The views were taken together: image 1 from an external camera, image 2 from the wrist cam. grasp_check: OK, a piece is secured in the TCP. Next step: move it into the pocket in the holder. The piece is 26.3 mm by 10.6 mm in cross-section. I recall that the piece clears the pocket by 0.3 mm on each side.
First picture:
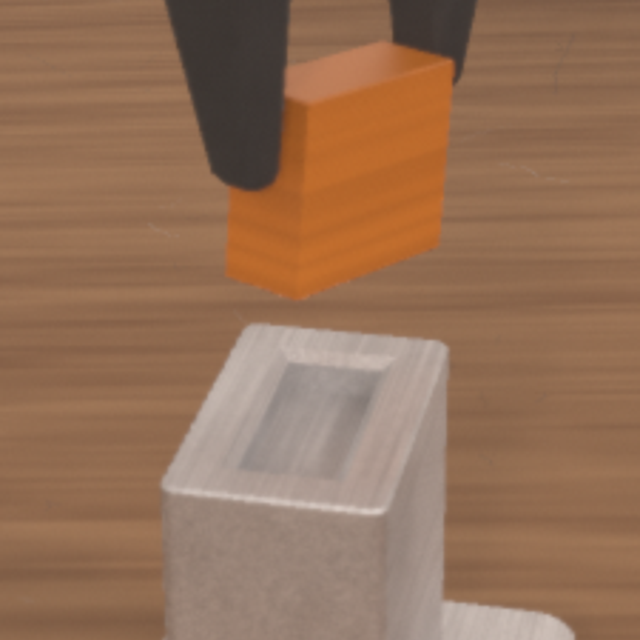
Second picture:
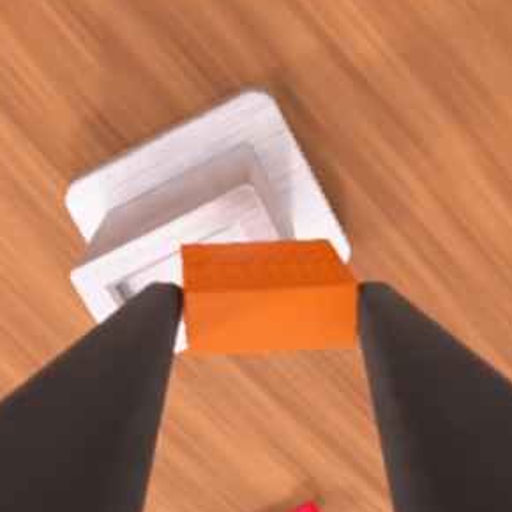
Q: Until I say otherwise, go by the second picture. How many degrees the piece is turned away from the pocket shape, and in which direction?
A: 27° clockwise

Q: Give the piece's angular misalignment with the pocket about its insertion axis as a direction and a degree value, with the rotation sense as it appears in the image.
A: clockwise 27 deg

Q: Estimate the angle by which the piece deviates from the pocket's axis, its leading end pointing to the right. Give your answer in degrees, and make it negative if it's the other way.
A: -6

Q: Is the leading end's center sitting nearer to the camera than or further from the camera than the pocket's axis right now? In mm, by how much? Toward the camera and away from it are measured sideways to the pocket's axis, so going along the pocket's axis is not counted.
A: Nearer, 8 mm
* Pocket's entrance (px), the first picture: (310, 410)
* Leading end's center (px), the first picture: (334, 262)
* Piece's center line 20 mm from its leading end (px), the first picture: (345, 96)
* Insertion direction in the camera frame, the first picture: [0.04, 0.89, 0.45]
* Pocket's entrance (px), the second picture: (186, 283)
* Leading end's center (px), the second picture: (255, 269)
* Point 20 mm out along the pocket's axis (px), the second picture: (178, 326)
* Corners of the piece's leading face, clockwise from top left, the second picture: (180, 243), (328, 237), (327, 292), (181, 299)
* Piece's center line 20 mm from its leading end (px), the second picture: (270, 313)
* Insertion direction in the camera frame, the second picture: [-0.03, -0.14, 0.99]
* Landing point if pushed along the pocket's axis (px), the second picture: (254, 248)
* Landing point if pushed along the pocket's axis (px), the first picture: (334, 350)

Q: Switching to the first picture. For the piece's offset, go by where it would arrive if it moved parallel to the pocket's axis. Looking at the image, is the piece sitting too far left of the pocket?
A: No

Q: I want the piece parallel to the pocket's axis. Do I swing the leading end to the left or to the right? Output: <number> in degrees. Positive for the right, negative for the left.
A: 4
